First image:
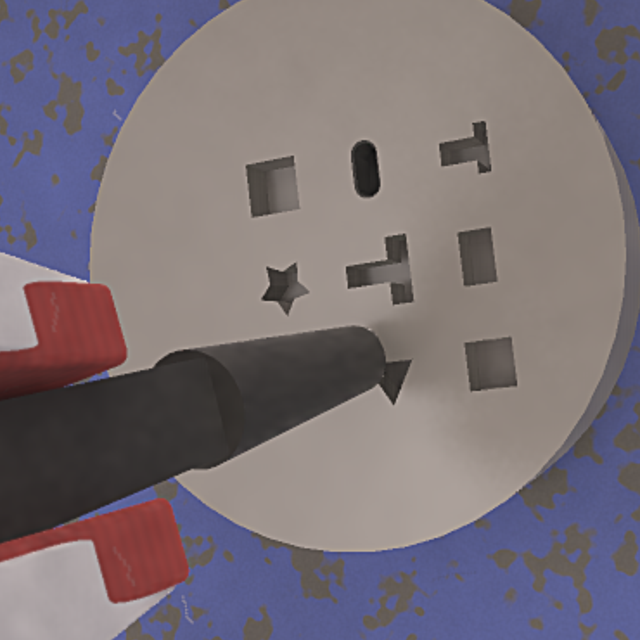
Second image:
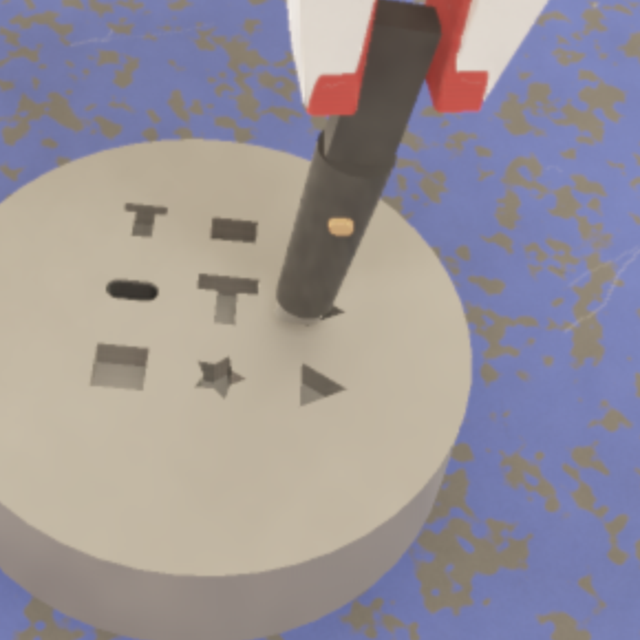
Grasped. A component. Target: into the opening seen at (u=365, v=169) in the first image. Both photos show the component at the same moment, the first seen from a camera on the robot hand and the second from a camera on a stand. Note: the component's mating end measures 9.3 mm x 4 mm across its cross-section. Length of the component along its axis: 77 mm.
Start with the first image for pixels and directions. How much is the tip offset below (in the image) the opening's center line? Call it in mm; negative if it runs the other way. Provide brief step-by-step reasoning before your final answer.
Tip at (371, 354), opening at (365, 169)
Gap along the axis ≈ 0.6 mm
Pushed straight in, it lands at (373, 354)
Its miss has a component of 179.7 px toward the bottom of the picture
Scale that way ≈ 5.72 px/mm
Offset = 179.7 / 5.72 = 31.4 mm
So: 31.4

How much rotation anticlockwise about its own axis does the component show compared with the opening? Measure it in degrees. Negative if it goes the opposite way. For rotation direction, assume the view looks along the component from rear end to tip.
4

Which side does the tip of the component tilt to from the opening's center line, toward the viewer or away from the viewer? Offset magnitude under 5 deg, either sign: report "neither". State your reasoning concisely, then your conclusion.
Tip at (371, 354)
50 mm back along its center line: (174, 416)
If it were straight, that would be at (167, 366)
The difference has a component of 13.1 px toward the viewer
At about 7.95 px/mm, that's 13.1 / 7.95 = 1.6 mm
Its rear end leans asin(1.6 / 50) = 2° that way, so its tip points away from the viewer
So: neither

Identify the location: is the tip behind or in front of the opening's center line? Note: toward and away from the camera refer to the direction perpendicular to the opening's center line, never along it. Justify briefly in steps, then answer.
The first image: tip at (371, 354), opening at (365, 169)
The second image: tip at (297, 315), opening at (132, 290)
Let g be the gap along the axis, d the offset away from the first image's camera, and s the offset downward in the first image
s ≈ 31.4 mm
In the first image it looks -12.8 mm out along the axis: 0.48 g + 0.85 d - 0.2 s = -12.8
In the second image it looks -4.2 mm out along the axis: 0.63 g - 0.7 d - 0.32 s = -4.2
Solving: g = 0.5 mm, d = -7.9 mm
So: in front

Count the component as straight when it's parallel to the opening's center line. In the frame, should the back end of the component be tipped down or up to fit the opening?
up

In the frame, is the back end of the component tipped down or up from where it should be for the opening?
down

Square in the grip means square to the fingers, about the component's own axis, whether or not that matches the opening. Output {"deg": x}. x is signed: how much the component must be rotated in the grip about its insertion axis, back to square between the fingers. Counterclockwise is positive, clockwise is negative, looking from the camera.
{"deg": 7}

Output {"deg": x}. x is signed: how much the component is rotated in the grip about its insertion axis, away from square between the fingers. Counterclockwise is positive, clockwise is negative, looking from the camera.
{"deg": -7}

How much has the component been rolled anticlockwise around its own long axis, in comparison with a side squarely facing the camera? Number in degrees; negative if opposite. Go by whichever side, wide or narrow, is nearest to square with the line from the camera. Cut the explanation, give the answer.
-5
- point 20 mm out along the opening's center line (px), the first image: (304, 141)
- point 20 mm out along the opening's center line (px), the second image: (134, 221)
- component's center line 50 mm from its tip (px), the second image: (361, 136)
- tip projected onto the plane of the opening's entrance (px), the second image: (297, 317)

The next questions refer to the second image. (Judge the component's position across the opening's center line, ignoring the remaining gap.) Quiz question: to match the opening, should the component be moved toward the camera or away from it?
Away from it

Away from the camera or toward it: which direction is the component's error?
Toward the camera.
